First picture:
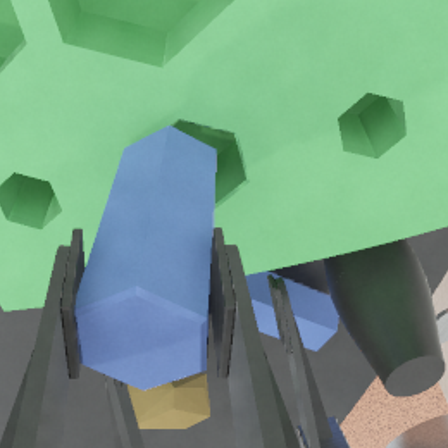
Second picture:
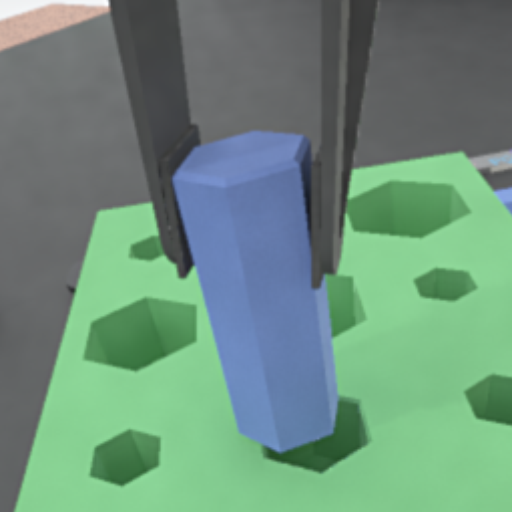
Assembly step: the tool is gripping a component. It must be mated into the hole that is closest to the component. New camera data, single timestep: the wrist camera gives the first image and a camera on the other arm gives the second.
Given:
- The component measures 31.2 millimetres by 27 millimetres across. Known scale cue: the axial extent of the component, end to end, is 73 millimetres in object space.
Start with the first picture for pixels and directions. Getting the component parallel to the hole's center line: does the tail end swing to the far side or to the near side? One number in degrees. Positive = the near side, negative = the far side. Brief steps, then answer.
If it were straight, the component would be seen about 33° from end-on
It's seen about 30° from end-on
Its tail end leans 33 - 30 = 3° to the near side, so its tip points to the far side
Answer: -3
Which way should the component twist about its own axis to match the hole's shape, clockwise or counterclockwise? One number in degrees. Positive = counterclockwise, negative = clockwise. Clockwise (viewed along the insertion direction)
+14
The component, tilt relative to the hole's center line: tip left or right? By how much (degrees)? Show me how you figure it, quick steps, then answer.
Tip at (170, 169)
50 mm back along its center line: (152, 275)
If it were straight, that would be at (160, 283)
The difference has a component of 8.5 px left
At about 4.3 px/mm, that's 8.5 / 4.3 = 2.0 mm
Its tail end leans asin(2.0 / 50) = 2° that way, so its tip points right
Answer: 2° right
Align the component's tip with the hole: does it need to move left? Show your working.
Tip at (170, 169), hole at (194, 168)
Gap along the axis ≈ 2.6 mm
Pushed straight in, it lands at (171, 165)
Its miss has a component of 23.0 px left
Scale that way ≈ 3.29 px/mm
Offset = 23.0 / 3.29 = 7.0 mm
Answer: no
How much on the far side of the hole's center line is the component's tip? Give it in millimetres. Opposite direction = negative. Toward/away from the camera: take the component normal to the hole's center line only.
-0.8
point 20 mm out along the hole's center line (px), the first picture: (192, 207)
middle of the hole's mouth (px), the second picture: (313, 428)
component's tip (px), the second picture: (290, 418)
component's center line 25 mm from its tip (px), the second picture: (276, 346)
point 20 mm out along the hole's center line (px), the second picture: (307, 374)
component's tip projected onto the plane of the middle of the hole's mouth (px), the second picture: (290, 424)
